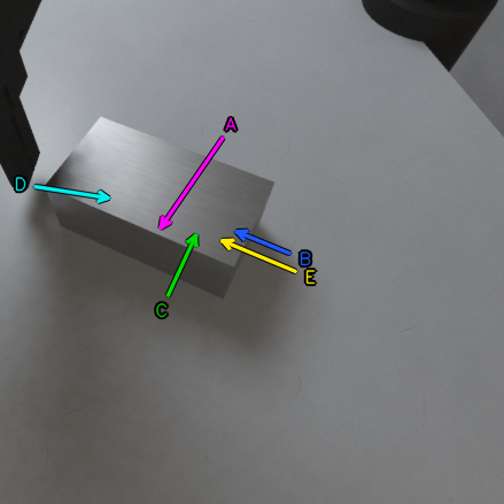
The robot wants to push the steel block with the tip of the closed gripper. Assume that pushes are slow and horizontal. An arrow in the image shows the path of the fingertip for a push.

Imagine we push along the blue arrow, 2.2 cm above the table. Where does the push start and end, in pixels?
From [289, 253] to [237, 231]

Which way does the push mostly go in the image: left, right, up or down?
left

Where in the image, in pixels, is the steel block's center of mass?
[160, 205]

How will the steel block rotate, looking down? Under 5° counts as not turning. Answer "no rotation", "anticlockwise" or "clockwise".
no rotation
